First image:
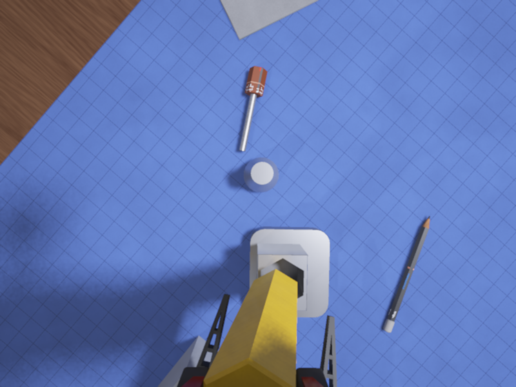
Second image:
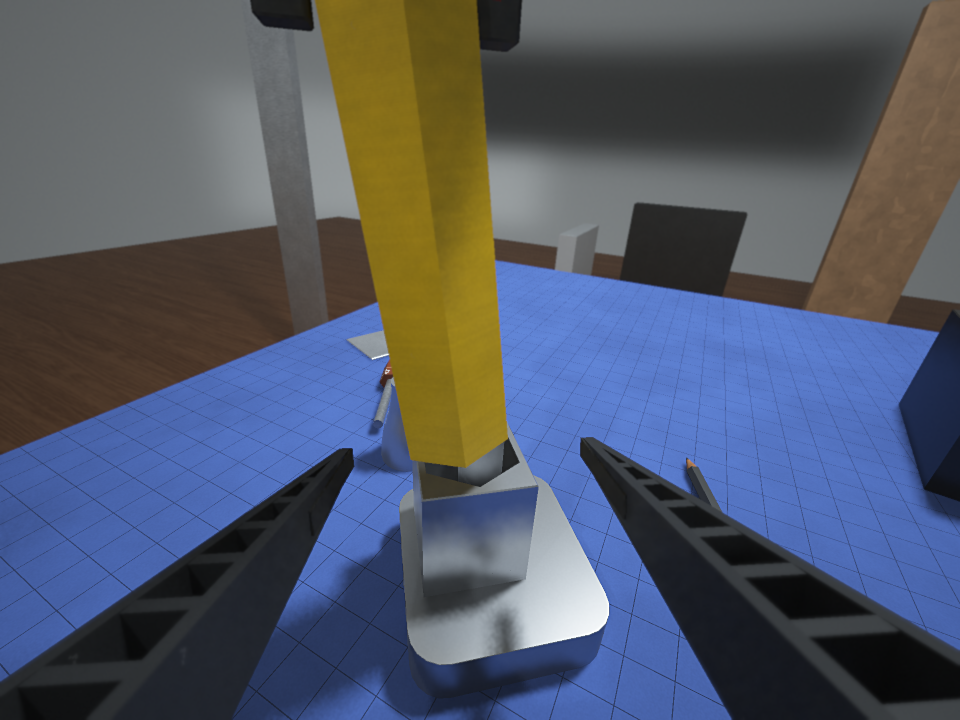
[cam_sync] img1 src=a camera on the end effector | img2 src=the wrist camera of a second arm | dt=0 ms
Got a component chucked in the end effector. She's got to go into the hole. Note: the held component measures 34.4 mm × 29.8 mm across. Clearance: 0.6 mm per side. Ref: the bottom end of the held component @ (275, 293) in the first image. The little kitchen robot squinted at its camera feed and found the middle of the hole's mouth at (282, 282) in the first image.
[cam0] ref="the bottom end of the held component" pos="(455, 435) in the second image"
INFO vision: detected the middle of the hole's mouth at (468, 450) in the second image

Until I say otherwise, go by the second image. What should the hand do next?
Swing the component's rear end 7.7° to the right, pivoting on its tip. Shift the component 4 mm to the right and 5 mm further from the camera. Then slide it straight in.
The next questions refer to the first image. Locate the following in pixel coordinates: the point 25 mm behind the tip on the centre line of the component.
(272, 306)
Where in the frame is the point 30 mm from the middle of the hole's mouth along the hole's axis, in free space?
(286, 297)
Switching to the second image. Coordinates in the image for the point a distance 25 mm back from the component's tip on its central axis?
(445, 366)
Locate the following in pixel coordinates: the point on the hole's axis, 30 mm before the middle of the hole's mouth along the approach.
(472, 372)
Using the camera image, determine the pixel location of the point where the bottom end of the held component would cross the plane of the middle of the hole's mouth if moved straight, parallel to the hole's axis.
(455, 460)
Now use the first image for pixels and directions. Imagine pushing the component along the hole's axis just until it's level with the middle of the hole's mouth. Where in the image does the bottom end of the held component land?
(274, 288)
